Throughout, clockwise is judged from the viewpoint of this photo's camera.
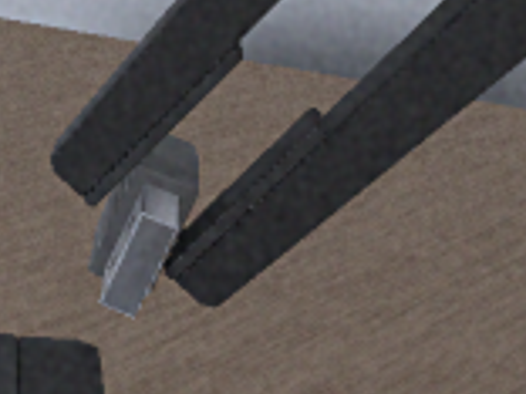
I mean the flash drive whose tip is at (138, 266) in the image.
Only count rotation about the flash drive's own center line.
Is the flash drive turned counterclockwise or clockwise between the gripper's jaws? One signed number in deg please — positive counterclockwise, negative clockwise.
+19.8
